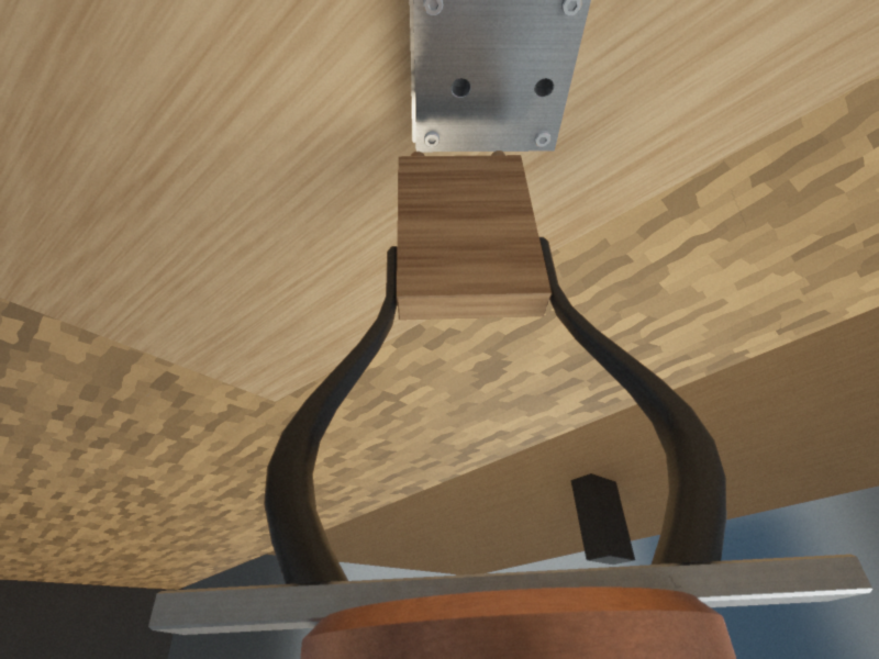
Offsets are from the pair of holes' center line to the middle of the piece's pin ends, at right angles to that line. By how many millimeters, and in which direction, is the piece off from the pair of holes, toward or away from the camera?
14 mm away from the camera
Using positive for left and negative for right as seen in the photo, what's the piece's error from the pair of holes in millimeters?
+18 mm
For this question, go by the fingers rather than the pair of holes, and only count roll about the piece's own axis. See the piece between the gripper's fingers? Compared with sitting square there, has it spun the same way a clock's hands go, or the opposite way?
It has spun the same way as a clock's hands, by 4°.
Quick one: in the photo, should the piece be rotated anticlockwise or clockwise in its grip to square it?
It should be rotated anticlockwise in its grip.
